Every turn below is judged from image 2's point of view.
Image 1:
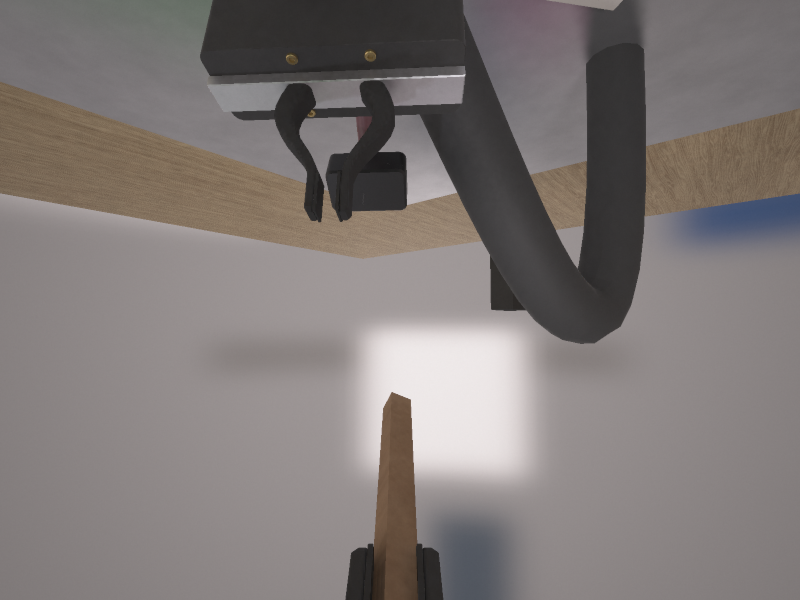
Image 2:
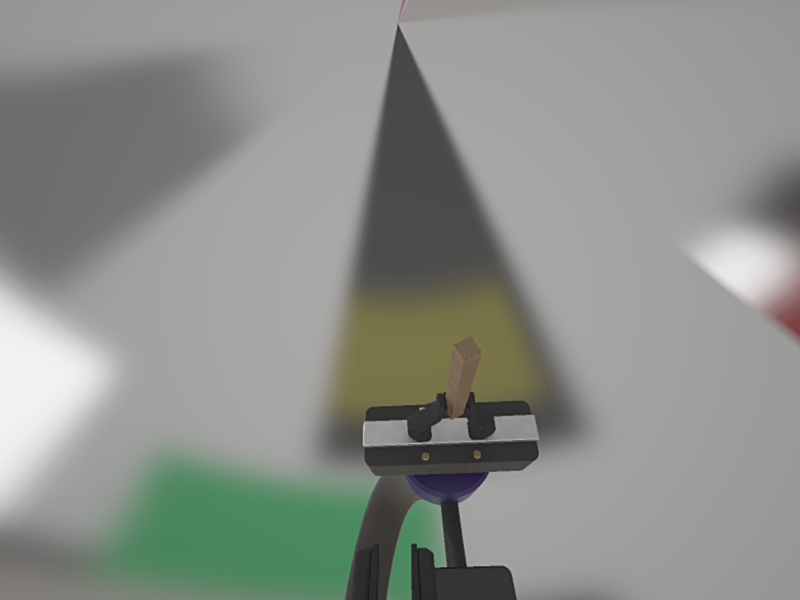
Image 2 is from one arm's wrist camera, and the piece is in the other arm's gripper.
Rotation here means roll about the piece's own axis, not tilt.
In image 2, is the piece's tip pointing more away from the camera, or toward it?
Toward
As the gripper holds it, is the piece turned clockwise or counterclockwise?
Counterclockwise
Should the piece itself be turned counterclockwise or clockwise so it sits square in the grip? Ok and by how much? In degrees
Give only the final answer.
25° clockwise
